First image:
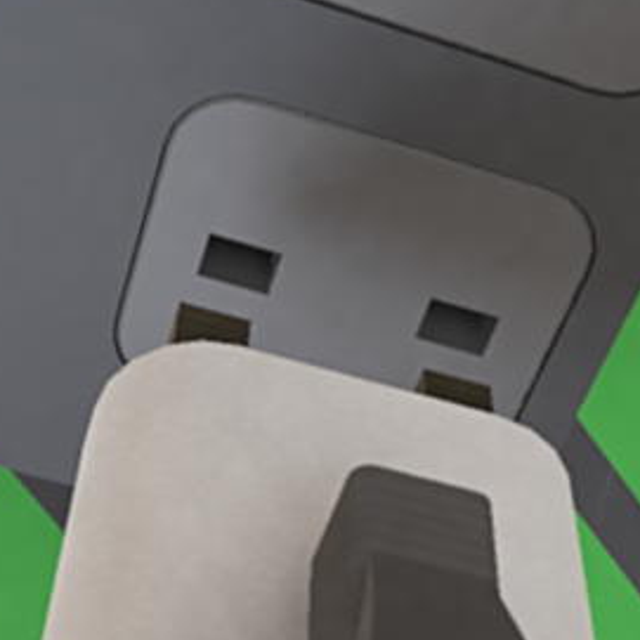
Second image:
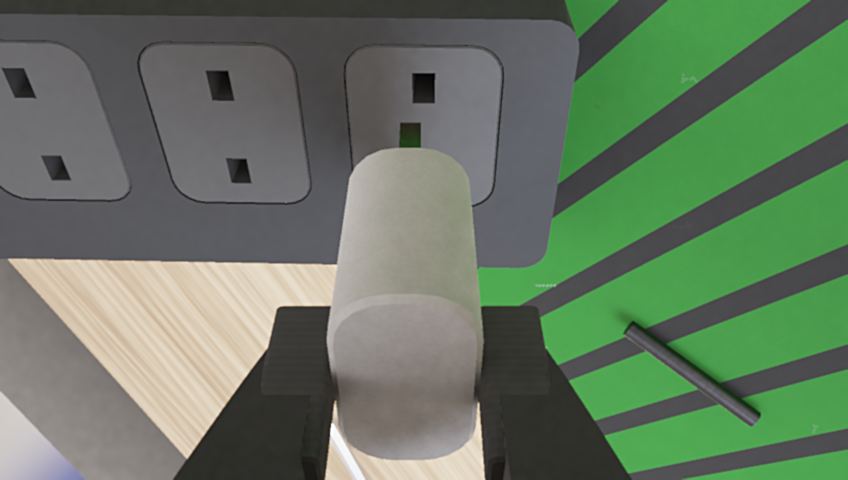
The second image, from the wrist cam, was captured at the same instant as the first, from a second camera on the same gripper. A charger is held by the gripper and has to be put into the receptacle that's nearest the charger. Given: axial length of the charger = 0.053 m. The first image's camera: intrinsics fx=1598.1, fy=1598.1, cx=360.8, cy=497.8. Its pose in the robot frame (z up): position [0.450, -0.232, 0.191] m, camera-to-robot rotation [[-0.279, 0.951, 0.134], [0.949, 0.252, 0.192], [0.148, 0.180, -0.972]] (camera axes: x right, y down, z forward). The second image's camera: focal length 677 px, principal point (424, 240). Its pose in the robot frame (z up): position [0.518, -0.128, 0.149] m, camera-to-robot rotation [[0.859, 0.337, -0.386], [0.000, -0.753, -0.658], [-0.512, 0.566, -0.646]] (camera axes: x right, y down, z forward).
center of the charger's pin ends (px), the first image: (331, 359)
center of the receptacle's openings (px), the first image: (349, 296)
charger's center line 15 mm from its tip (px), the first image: (329, 467)
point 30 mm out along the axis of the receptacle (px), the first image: (345, 489)
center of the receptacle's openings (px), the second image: (423, 133)
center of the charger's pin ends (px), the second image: (411, 181)
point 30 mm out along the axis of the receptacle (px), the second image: (419, 219)
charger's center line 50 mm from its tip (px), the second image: (406, 373)
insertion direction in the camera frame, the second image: [0.03, -0.66, 0.75]
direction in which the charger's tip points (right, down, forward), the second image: [0.00, -0.65, 0.76]
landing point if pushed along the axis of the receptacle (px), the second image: (414, 141)
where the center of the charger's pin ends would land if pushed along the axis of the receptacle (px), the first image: (335, 272)
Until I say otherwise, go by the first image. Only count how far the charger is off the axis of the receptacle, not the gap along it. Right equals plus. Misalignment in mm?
-1.5 mm
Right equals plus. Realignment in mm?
1.5 mm
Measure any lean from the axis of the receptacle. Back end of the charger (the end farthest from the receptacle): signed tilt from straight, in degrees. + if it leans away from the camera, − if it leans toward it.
2°
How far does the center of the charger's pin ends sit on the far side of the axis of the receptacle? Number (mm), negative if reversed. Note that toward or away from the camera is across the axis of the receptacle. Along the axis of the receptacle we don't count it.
-2.7
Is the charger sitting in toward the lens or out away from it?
in
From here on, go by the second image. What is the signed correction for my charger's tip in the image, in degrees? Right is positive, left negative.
2°
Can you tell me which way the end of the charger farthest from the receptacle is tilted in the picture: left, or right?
Right
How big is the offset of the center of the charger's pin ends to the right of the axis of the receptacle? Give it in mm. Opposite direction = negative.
-2.0
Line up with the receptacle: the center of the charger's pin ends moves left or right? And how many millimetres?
right, 2.0 mm
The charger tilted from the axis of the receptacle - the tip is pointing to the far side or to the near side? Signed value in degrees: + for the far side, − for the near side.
+1
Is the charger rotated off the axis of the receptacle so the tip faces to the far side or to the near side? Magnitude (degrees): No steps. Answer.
far side, 1°
